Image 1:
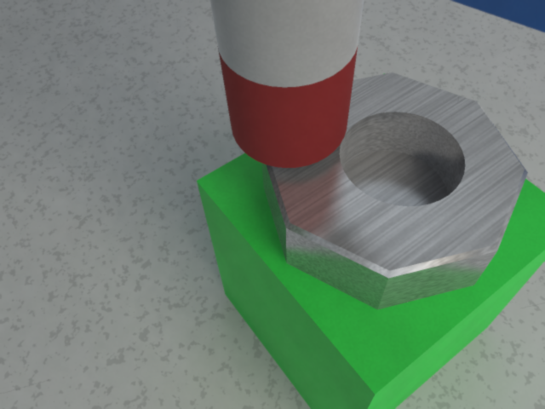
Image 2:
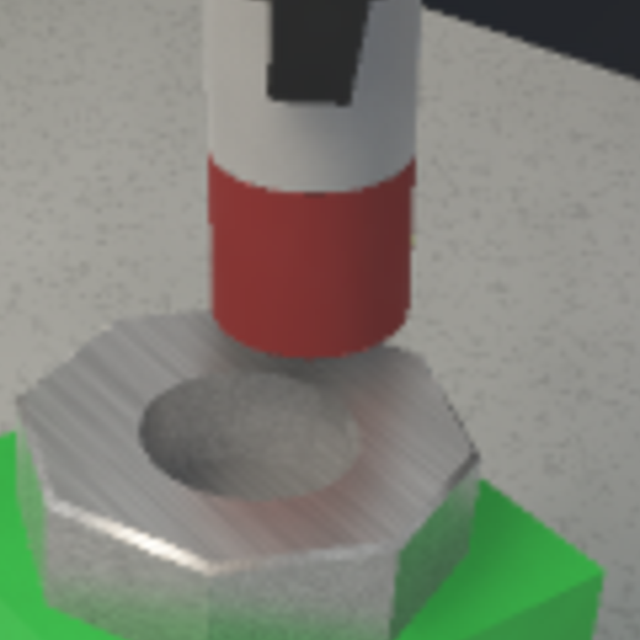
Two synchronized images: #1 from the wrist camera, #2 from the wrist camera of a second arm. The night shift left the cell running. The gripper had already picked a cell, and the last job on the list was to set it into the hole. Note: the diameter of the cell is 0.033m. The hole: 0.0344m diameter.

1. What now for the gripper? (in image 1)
Tilt the cell's back end 3.4° away from the camera, pivoting on its tip. Shift the cell 32.5 mm right and 4.3 mm towards the camera. Then slide it straight in.
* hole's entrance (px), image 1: [401, 155]
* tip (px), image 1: [288, 121]
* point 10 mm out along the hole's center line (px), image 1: [408, 130]
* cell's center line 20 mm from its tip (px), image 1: [288, 68]
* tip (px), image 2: [310, 306]
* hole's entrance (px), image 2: [250, 433]
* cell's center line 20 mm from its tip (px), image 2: [311, 200]
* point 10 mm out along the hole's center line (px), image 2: [253, 379]
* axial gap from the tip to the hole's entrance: 4.1 mm
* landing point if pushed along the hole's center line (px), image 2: [308, 327]
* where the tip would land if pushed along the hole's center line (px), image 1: [288, 131]
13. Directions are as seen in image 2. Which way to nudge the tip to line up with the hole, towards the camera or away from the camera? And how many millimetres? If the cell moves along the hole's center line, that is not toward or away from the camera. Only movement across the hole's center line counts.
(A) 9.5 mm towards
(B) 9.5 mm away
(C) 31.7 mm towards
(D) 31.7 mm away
C
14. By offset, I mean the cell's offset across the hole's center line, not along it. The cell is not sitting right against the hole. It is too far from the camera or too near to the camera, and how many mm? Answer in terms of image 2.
Too far from the camera, by 31.7 mm.
